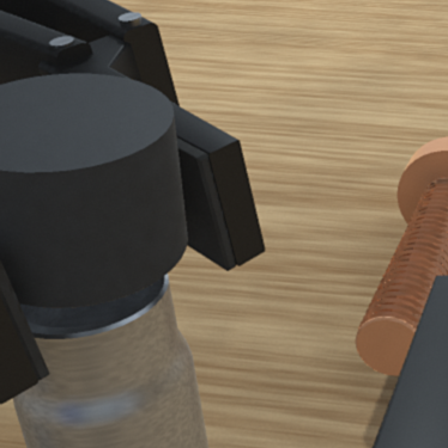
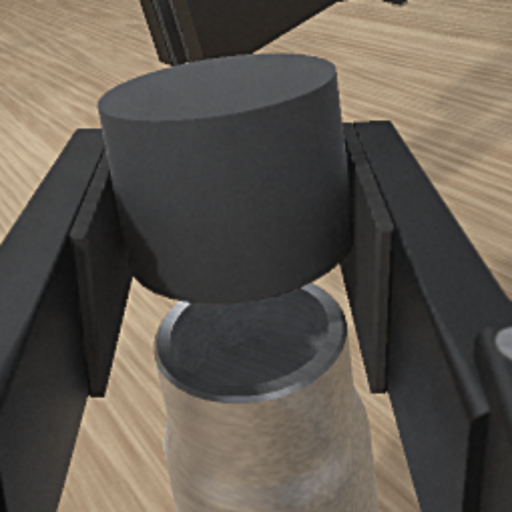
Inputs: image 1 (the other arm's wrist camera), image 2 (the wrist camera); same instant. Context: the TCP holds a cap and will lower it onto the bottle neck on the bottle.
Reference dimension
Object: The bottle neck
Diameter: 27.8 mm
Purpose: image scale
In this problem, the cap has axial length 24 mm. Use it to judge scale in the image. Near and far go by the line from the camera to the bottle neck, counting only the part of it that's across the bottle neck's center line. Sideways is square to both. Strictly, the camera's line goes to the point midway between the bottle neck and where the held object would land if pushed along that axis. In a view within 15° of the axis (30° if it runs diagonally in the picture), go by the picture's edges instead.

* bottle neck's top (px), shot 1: (84, 289)
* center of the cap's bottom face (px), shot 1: (85, 248)
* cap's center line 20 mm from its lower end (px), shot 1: (65, 142)
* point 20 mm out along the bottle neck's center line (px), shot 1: (60, 188)
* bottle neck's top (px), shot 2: (248, 327)
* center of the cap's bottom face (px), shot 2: (240, 243)
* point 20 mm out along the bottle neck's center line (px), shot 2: (228, 203)
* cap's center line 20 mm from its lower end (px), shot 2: (220, 111)
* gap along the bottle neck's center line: 11 mm
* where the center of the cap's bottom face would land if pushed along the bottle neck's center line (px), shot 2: (250, 305)
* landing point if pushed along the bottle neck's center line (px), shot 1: (97, 301)
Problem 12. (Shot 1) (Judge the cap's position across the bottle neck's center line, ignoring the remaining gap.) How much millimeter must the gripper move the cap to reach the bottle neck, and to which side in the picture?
1 mm to the left
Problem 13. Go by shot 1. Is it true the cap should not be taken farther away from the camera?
No
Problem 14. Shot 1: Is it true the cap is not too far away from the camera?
Yes
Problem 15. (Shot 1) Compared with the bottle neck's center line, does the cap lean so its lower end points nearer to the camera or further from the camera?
further
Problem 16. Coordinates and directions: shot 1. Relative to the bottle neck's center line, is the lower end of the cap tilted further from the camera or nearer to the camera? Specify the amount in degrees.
further, 5°
